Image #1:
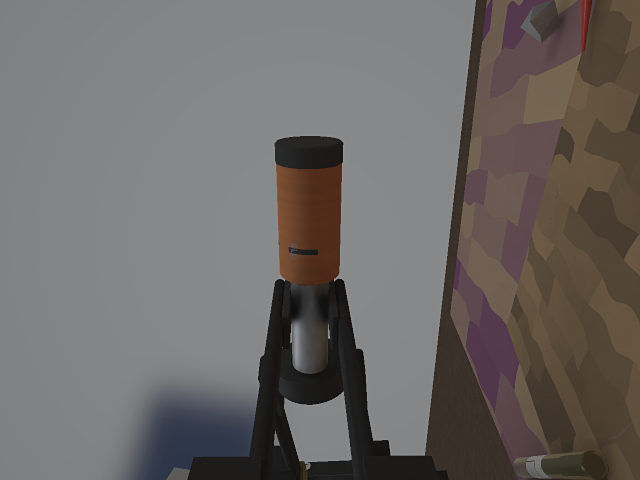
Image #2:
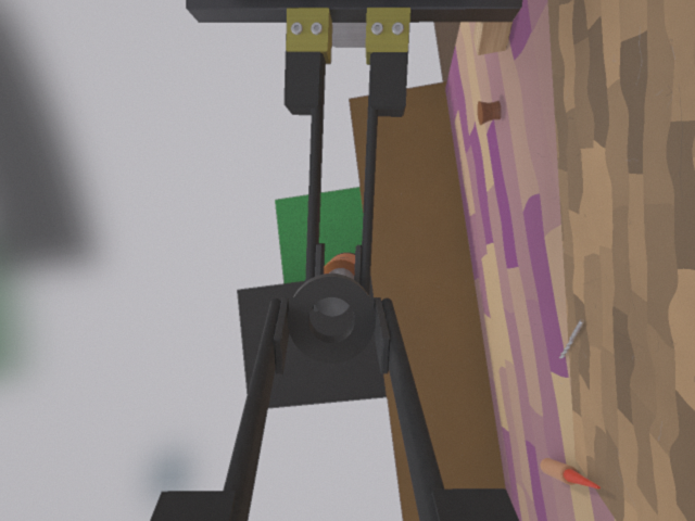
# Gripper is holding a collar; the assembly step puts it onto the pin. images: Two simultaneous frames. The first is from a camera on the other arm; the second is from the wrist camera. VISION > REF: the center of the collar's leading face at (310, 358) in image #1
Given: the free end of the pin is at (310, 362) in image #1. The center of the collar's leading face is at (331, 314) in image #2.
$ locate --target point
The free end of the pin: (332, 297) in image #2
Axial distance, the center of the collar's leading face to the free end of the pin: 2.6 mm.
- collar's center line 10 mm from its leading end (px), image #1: (313, 377)
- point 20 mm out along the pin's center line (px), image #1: (310, 401)
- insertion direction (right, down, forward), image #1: [-0.01, -0.93, -0.37]
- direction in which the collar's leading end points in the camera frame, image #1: [-0.11, -0.92, -0.37]
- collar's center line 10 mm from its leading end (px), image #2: (331, 320)
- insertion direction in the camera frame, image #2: [0.10, -0.09, 0.99]
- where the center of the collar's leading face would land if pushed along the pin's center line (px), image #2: (332, 313)
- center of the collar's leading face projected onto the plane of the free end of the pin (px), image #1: (310, 353)
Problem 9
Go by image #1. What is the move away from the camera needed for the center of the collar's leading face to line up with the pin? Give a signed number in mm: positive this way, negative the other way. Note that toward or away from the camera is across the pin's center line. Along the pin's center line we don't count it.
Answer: -5.8
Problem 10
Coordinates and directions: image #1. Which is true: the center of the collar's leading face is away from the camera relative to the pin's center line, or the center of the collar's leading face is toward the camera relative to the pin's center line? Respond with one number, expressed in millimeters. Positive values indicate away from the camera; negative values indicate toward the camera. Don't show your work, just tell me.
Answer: +5.8
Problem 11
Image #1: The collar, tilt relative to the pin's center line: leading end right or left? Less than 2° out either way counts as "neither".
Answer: left
